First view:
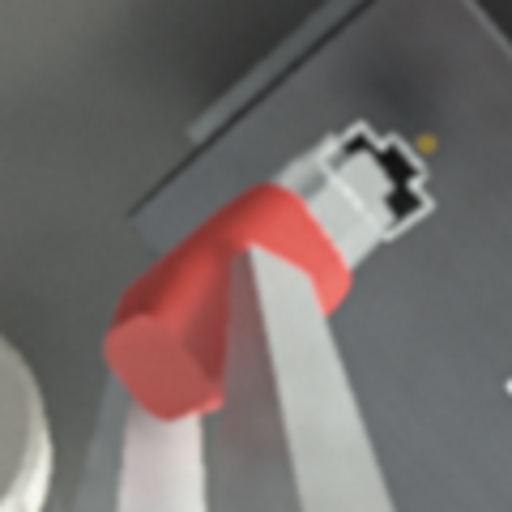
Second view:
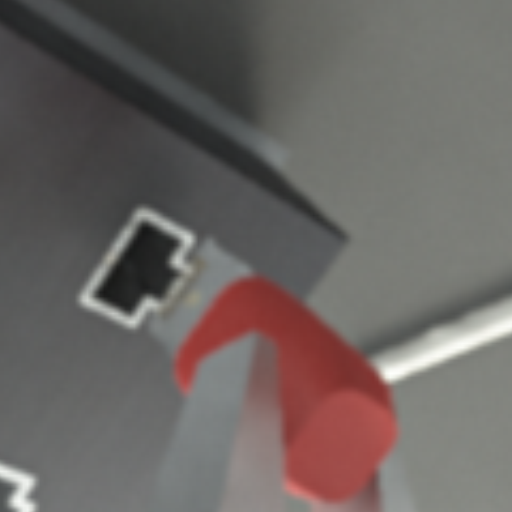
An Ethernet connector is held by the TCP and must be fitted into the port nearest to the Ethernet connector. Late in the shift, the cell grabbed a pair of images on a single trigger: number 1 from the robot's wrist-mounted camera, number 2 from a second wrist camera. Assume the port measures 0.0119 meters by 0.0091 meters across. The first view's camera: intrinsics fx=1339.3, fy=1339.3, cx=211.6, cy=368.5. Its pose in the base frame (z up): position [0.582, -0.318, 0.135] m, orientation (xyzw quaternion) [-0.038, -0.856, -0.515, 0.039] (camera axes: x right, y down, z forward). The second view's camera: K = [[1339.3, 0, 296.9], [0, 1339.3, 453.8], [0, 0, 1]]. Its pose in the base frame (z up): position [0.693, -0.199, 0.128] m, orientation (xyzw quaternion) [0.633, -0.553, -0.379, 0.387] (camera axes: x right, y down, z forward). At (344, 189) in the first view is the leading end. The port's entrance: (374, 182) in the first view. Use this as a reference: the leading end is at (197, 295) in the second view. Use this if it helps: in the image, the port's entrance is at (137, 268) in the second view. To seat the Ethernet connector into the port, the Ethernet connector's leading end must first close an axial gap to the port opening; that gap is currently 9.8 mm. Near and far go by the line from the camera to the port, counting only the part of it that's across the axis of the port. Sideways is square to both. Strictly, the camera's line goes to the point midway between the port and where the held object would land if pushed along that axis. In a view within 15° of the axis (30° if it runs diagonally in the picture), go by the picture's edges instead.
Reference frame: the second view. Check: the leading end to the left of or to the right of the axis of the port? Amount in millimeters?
3.5 mm right

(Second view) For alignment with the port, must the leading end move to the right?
no

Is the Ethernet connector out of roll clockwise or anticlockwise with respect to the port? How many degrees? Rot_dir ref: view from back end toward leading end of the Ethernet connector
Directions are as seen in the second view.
4° clockwise

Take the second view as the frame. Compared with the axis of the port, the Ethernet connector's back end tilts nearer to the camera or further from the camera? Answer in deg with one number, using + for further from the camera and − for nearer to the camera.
-6

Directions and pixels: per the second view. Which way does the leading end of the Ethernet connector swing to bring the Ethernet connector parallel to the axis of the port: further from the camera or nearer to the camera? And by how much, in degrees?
6° nearer
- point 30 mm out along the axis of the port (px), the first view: (275, 311)
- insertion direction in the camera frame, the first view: [0.42, -0.54, 0.73]
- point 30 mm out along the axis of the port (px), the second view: (234, 396)
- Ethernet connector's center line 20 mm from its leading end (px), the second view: (263, 366)
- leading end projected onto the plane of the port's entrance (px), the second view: (167, 258)
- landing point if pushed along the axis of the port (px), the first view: (374, 152)

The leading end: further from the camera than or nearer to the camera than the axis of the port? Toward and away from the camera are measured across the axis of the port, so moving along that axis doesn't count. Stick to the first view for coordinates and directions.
nearer
